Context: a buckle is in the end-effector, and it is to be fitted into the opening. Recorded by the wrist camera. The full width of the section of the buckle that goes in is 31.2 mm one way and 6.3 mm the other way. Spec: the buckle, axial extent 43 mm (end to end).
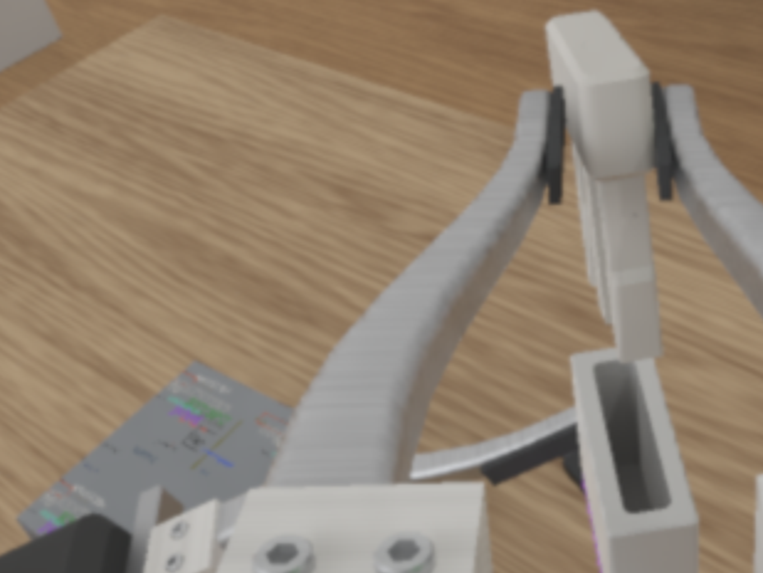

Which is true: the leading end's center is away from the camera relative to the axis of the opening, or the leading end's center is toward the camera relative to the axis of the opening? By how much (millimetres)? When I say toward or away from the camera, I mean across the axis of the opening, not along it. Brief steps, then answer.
Leading end at (623, 314), opening at (629, 430)
Gap along the axis ≈ 25.7 mm
Pushed straight in, it lands at (630, 429)
Its miss has a component of 1.4 px away from the camera
Scale that way ≈ 4.72 px/mm
Offset = 1.4 / 4.72 = 0.3 mm
So: Away, 0.3 mm
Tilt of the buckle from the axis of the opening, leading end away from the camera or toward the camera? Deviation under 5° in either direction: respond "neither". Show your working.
Leading end at (623, 314)
30 mm back along its center line: (601, 126)
If it were straight, that would be at (613, 151)
The difference has a component of 32.7 px away from the camera
At about 4.15 px/mm, that's 32.7 / 4.15 = 7.9 mm
Its tail end leans asin(7.9 / 30) = 15° that way, so its leading end points toward the camera
So: Toward
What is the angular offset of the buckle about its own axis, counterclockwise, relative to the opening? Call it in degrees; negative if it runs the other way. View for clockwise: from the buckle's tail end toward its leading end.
2
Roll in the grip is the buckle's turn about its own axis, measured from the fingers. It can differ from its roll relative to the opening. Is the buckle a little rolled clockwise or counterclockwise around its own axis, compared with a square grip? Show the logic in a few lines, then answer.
Across its leading end, its midline runs from (603, 317) to (643, 310)
Square in the fingers, that would run from (602, 316) to (644, 312)
So it's rolled about 9° counterclockwise
So: Counterclockwise
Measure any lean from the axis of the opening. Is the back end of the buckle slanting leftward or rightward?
It slants leftward.
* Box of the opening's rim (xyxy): [591, 356, 673, 515]
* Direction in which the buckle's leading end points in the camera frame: [0.12, 0.92, 0.37]
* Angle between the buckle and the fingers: 94°
